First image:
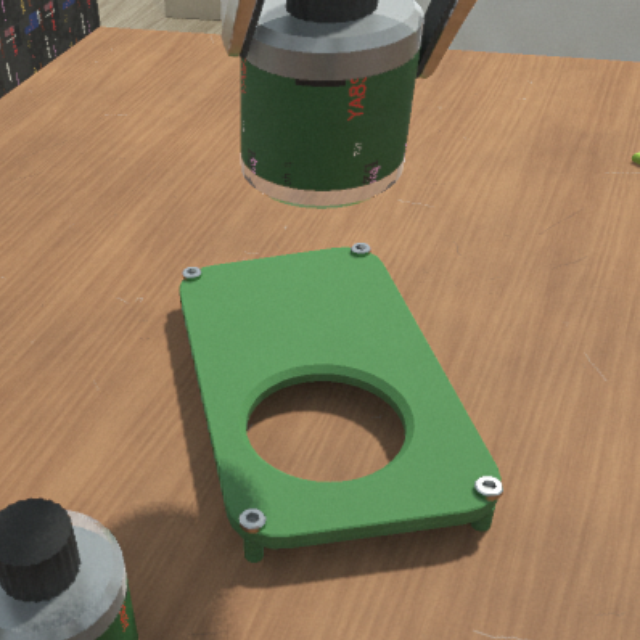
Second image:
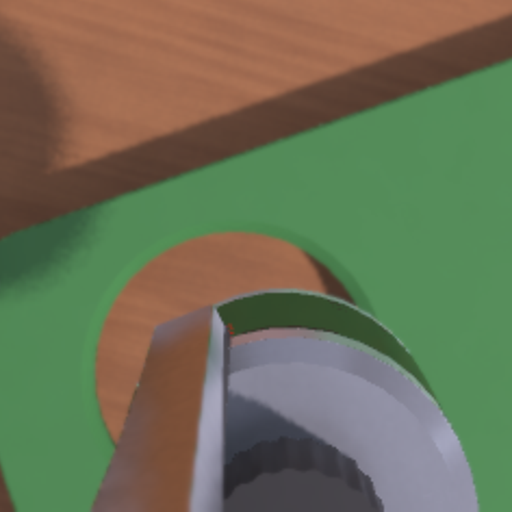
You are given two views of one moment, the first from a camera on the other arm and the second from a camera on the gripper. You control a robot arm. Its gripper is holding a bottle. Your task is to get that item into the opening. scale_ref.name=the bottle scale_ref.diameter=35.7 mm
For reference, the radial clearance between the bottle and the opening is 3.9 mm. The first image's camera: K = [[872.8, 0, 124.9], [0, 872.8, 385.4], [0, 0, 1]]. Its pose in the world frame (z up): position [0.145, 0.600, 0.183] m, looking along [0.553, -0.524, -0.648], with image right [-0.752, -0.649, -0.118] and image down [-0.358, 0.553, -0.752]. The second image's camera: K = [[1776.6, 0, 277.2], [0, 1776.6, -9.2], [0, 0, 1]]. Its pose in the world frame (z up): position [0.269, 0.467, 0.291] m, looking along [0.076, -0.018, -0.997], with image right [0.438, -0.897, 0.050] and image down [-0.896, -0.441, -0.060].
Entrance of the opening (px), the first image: [324, 418]
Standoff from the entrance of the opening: 73.5 mm
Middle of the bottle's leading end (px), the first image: [320, 171]
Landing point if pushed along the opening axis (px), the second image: [257, 351]
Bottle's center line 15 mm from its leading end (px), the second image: [285, 475]
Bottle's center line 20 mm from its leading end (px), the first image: [325, 86]
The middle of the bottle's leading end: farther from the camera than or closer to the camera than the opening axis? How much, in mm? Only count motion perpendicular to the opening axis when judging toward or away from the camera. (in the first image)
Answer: 3.8 mm farther
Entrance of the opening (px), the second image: [234, 374]
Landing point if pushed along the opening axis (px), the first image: [313, 409]
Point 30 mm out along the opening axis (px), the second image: [240, 407]
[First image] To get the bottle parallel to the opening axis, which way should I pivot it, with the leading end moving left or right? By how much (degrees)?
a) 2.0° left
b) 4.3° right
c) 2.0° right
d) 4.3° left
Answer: c
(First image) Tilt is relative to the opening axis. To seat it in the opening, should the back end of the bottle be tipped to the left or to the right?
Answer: left
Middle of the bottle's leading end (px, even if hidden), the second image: [282, 442]
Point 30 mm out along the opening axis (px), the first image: [328, 333]
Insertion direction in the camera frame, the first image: [0.12, 0.75, 0.65]
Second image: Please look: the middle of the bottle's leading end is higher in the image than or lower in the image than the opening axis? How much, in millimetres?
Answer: 3.5 mm higher
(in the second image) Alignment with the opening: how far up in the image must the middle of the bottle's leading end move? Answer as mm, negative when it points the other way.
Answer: -3.5
